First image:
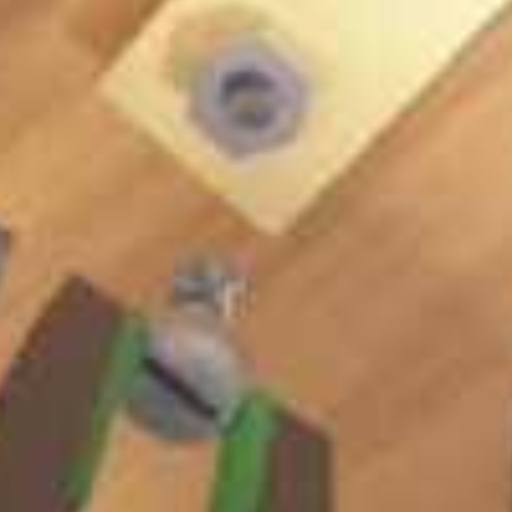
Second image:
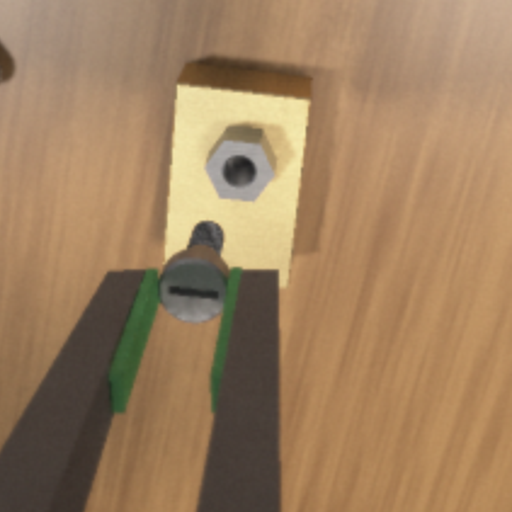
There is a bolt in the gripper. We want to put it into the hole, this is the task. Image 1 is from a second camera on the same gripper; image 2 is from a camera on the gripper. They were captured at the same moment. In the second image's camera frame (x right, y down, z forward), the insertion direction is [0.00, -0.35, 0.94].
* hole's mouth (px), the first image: (247, 100)
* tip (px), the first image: (207, 283)
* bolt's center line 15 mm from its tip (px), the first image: (190, 350)
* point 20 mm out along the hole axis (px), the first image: (231, 159)
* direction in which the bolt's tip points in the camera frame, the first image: [0.00, -0.35, 0.94]
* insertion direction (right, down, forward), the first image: [0.00, -0.35, 0.94]
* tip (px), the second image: (208, 235)
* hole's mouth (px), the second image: (239, 171)
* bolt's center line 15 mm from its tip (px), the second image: (198, 271)
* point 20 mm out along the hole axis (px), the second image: (231, 206)
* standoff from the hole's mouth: 43 mm
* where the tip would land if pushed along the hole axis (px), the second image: (228, 155)
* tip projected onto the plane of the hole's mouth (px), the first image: (245, 135)

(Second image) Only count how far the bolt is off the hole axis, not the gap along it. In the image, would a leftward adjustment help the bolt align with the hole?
No

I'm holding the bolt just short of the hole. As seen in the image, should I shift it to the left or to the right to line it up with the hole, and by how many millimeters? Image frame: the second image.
To the right, 3 mm

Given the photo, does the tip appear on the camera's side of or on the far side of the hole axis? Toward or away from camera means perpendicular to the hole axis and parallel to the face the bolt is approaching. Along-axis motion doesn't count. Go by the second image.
camera's side

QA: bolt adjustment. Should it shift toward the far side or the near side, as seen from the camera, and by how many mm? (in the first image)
Near side, 4 mm

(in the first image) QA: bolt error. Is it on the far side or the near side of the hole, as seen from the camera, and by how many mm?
Far side, 4 mm
